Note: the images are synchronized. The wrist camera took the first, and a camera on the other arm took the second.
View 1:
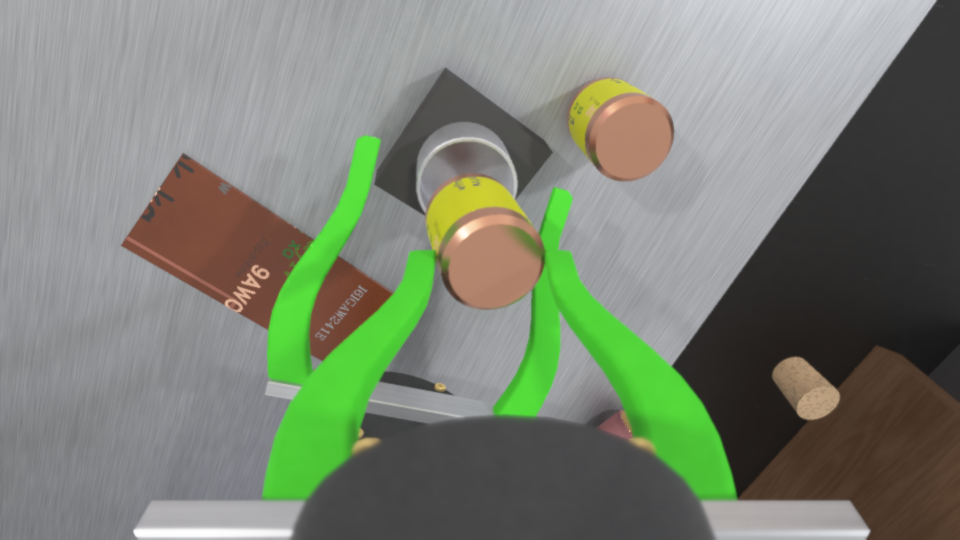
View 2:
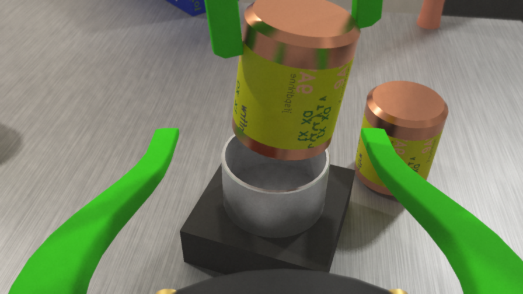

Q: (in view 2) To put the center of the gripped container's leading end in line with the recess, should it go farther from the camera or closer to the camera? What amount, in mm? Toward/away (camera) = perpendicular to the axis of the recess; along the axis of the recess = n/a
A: farther, 4.8 mm
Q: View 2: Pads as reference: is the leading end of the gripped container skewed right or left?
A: left
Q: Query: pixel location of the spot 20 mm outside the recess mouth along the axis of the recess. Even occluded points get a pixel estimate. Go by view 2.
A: (277, 106)
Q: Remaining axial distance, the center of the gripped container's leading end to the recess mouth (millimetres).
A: 13.1 mm
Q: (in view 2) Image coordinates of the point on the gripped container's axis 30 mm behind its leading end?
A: (297, 46)
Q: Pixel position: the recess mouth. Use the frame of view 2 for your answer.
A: (275, 154)
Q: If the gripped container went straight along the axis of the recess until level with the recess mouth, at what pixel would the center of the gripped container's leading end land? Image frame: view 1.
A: (466, 200)
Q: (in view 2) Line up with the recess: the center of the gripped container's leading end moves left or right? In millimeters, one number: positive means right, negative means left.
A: -1.4
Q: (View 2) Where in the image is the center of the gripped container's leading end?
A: (281, 132)
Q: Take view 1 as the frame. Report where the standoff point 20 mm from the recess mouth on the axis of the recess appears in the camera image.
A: (471, 208)
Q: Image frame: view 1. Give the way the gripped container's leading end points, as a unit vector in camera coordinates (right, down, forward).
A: [-0.21, -0.47, 0.86]
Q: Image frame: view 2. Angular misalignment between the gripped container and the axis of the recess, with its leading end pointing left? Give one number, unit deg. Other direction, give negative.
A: 6
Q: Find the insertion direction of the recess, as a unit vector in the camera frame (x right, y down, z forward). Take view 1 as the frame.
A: [-0.09, -0.48, 0.87]
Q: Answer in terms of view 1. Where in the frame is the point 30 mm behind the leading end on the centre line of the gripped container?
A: (488, 252)
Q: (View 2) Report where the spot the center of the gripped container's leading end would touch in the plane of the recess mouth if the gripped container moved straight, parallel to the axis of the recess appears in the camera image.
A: (279, 163)
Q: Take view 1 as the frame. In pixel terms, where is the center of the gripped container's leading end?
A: (469, 214)
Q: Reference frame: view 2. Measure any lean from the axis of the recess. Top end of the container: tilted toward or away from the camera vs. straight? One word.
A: away
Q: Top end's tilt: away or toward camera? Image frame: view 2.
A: away
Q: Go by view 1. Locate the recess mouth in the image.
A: (467, 187)
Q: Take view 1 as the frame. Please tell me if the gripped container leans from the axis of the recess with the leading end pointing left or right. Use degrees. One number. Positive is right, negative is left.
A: -7
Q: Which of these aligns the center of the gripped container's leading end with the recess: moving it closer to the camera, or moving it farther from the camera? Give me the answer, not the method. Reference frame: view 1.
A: closer
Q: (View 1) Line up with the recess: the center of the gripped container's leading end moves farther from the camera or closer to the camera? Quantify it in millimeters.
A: closer, 4.8 mm
